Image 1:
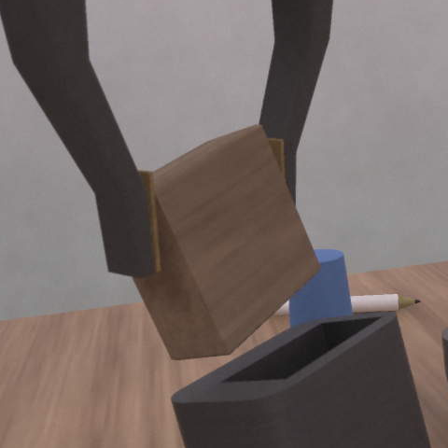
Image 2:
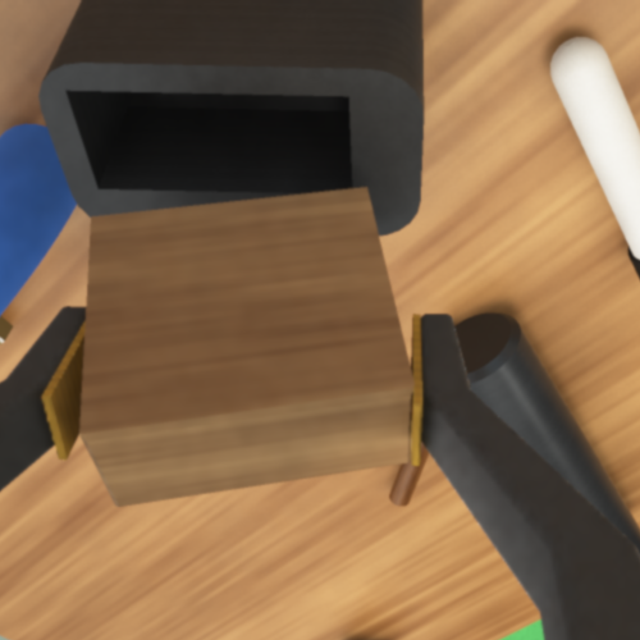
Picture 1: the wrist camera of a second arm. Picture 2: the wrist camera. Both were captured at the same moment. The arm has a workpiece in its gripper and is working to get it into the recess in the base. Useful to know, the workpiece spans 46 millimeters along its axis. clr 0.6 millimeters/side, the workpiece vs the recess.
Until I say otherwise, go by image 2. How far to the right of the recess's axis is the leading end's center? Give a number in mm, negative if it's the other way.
+7.3
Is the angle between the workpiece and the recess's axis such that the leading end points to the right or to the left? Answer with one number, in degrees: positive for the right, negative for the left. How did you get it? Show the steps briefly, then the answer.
Leading end at (239, 240)
30 mm back along its center line: (252, 369)
If it were straight, that would be at (215, 369)
The difference has a component of 36.2 px to the right
At about 6.3 px/mm, that's 36.2 / 6.3 = 5.7 mm
Its tail end leans asin(5.7 / 30) = 11° that way, so its leading end points to the left
So: -11
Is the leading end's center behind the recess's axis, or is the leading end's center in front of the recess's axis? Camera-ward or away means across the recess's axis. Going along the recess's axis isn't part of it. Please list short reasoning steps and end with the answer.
Image 2: leading end at (239, 240), recess at (217, 145)
Image 1: leading end at (251, 314), recess at (305, 347)
Let g be the gap along the axis, d the offset away from image 2's camera, and s the offset to the right in image 2
s ≈ 7.3 mm
In image 2 it looks 15.5 mm out along the axis: 0.63 g + 0.78 d - 0.03 s = 15.5
In image 1 it looks 12.7 mm out along the axis: 0.97 g + 0.19 d - 0.13 s = 12.7
Solving: g = 12.0 mm, d = 10.4 mm
So: behind
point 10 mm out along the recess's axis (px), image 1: (296, 312)
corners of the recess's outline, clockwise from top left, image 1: (219, 382), (321, 322), (383, 316), (286, 379)
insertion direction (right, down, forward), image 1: [0.26, 0.96, 0.09]
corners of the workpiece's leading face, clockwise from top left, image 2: (97, 216), (361, 188), (363, 262), (123, 290)
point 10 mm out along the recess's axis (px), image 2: (208, 181)
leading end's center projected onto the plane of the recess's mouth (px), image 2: (247, 197)
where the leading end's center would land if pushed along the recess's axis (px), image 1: (262, 355)
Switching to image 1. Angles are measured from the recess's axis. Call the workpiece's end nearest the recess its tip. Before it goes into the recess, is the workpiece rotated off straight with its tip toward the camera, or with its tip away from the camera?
It's rotated with its tip away from the camera.
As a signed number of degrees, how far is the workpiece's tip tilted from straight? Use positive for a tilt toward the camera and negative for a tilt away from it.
-8°
